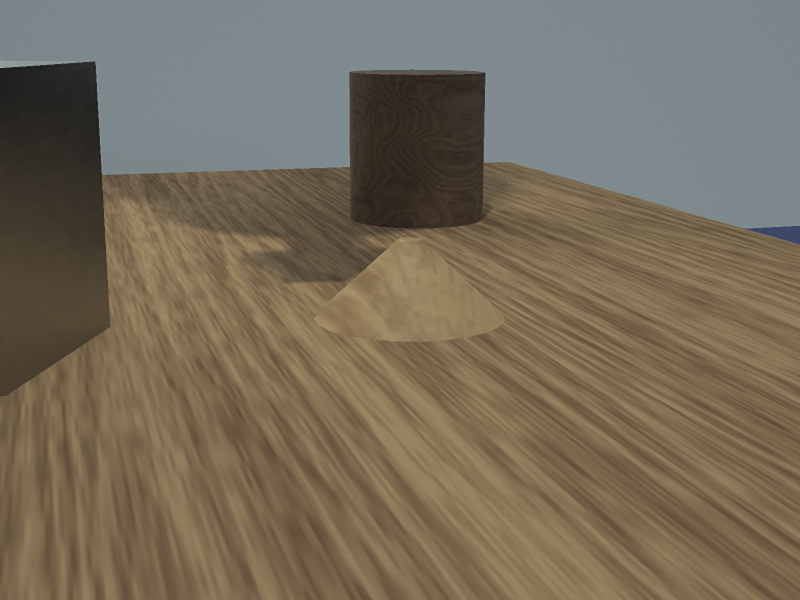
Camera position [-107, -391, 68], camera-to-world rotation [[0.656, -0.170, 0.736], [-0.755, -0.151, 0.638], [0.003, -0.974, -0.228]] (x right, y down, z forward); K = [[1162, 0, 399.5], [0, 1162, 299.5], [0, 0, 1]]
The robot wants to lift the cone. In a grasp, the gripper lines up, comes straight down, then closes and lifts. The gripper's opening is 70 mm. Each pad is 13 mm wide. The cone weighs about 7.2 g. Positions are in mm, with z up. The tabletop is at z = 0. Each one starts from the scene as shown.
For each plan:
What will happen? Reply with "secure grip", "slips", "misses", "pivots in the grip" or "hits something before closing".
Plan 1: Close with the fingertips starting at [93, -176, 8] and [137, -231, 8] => slips
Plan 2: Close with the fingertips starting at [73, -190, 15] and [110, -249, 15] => slips
